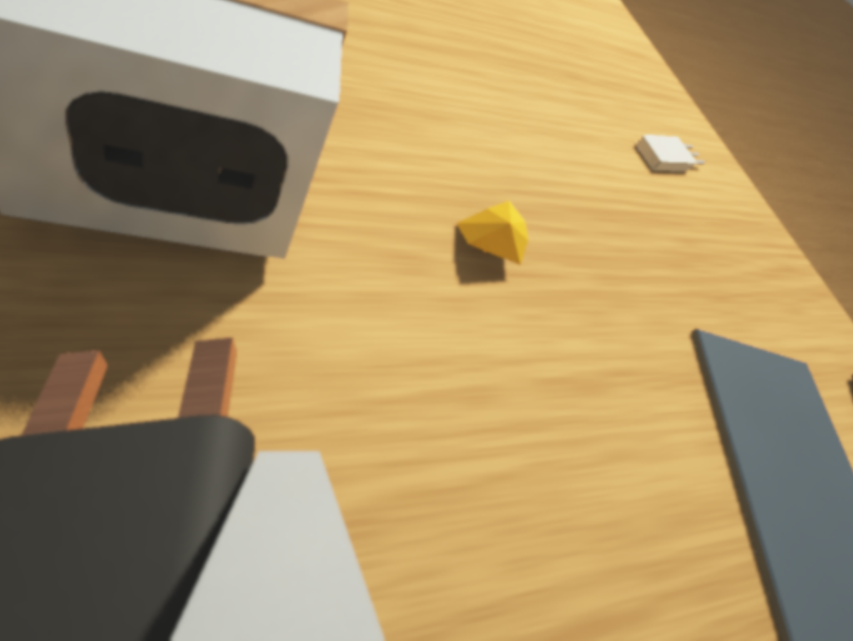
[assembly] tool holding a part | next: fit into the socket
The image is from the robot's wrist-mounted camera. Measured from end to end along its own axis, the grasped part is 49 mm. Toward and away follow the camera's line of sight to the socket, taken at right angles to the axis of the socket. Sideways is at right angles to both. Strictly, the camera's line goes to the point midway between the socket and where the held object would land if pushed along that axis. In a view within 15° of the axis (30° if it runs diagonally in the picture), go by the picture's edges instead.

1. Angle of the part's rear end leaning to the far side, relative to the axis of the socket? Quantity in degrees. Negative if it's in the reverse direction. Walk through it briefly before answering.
If it were straight, the part would be seen about 68° from end-on
It's seen about 52° from end-on
Its rear end leans 68 - 52 = 16° to the near side, so its tip points to the far side
=> -16
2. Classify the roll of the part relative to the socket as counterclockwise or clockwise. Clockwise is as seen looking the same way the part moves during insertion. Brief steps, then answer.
Across its tip, its midline runs from x=65, y=359 to x=235, y=342
Matched to the socket, that would run from x=59, y=341 to x=236, y=359
So it's rolled about 19° counterclockwise
=> Counterclockwise
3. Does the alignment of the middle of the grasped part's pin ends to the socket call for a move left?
Yes
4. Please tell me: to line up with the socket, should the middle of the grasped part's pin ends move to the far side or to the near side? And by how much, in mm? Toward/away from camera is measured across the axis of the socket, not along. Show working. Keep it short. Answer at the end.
Tip at x=151, y=350, socket at x=181, y=167
Gap along the axis ≈ 37.3 mm
Pushed straight in, it lands at x=195, y=186
Its miss has a component of 14.6 px to the far side
Scale that way ≈ 3.01 px/mm
Offset = 14.6 / 3.01 = 4.9 mm
=> 4.9 mm to the near side
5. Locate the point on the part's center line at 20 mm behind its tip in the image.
x=116, y=464
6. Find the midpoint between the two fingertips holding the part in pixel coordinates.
x=121, y=487
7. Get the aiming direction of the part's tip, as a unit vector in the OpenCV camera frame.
[-0.11, -0.60, 0.79]
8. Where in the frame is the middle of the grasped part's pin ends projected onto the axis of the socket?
x=131, y=336
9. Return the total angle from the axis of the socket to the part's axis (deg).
16
